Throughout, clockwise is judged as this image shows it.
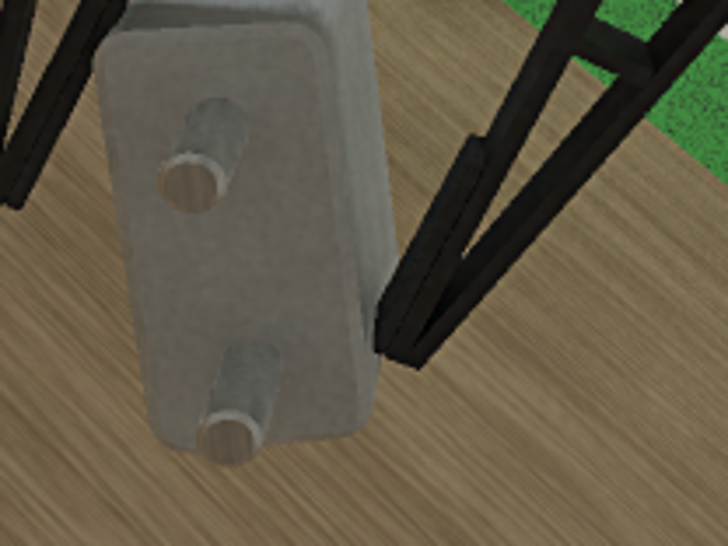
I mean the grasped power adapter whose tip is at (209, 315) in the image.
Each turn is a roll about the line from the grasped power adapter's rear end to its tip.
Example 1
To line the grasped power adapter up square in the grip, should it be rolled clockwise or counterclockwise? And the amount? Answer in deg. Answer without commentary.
Clockwise, 31 degrees

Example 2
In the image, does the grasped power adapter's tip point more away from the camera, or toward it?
Toward

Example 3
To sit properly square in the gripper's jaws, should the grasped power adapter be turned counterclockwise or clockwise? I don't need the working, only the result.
Clockwise
